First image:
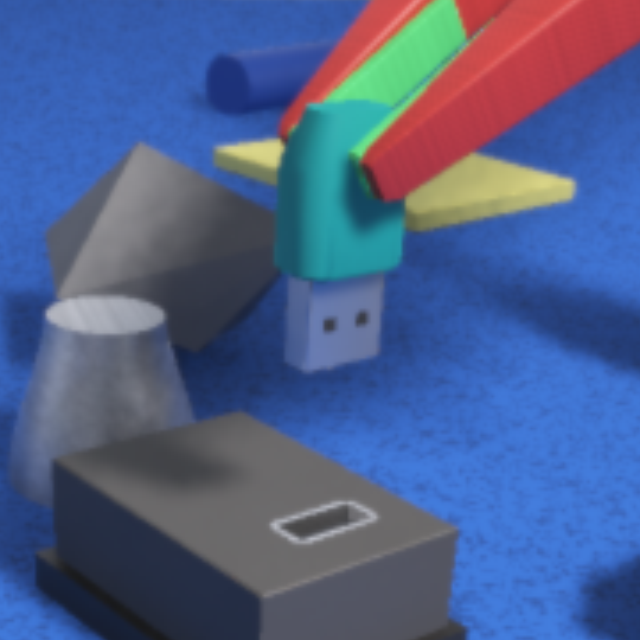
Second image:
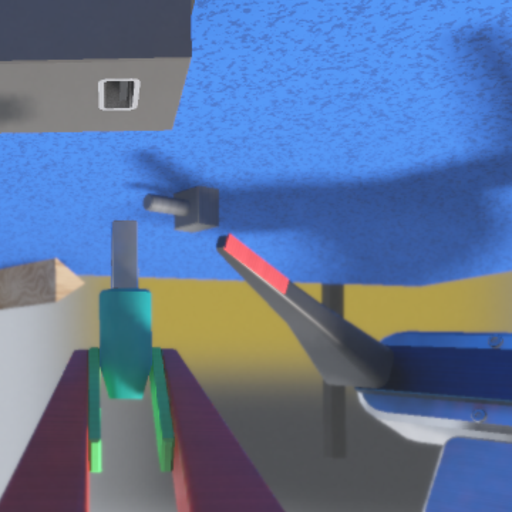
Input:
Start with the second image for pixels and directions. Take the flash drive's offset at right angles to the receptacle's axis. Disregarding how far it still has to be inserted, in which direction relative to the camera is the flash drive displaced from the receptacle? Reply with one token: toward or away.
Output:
away
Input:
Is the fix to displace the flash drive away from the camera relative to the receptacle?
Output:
No
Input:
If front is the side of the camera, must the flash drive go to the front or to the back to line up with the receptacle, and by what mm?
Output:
To the front, 1 mm.
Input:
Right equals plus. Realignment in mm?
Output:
-1 mm
